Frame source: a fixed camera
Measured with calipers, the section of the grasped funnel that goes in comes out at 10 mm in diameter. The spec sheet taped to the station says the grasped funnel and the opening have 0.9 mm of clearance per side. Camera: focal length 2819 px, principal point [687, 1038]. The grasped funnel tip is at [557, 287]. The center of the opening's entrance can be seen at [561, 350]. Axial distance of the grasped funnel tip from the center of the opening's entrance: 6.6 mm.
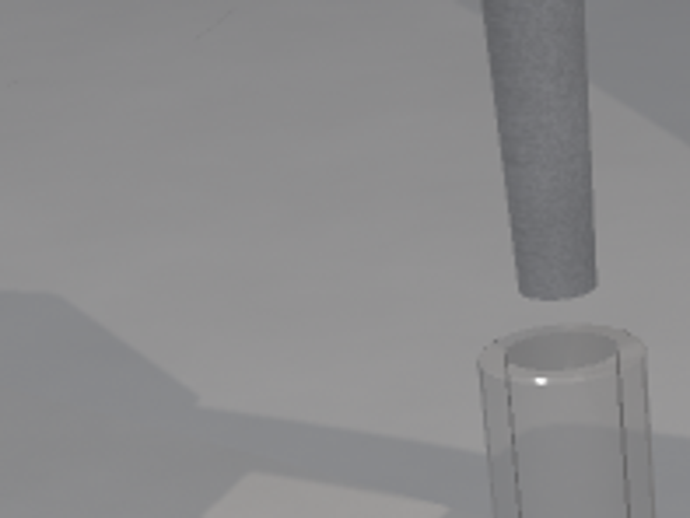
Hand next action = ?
It's lined up and straight, so guide it straight in.
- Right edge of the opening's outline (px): [618, 346]
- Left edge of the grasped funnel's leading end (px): [518, 290]
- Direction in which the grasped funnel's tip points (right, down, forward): [0.06, 0.84, 0.54]
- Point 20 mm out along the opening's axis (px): [545, 154]
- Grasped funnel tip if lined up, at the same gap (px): [556, 288]
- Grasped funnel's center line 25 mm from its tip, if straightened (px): [537, 34]
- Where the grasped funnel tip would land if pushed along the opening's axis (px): [562, 350]
